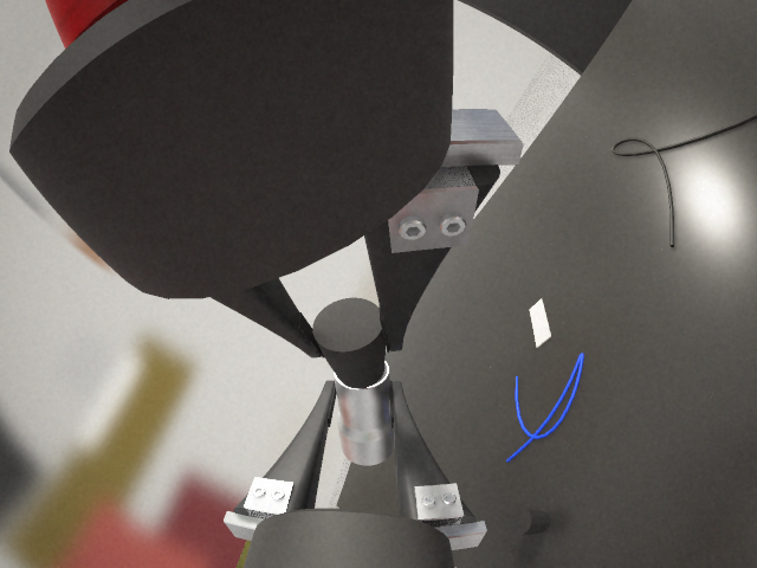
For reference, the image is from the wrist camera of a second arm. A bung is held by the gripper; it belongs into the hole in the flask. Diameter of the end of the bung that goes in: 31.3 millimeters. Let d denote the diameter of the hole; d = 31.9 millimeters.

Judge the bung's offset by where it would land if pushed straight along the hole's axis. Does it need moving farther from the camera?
Yes.
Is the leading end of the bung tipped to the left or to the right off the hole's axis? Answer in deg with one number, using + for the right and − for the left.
6.7
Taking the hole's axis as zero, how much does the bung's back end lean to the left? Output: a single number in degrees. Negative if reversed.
6.7
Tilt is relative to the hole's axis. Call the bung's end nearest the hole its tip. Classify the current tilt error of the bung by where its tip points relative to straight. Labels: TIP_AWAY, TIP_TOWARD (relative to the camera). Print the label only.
TIP_AWAY
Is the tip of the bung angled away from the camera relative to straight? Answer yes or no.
yes
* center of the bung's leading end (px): [360, 367]
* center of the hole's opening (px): [361, 369]
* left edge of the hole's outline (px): [335, 371]
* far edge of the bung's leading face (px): [358, 349]
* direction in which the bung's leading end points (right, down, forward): [0.12, 0.75, 0.65]
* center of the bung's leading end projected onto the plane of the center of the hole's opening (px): [362, 385]
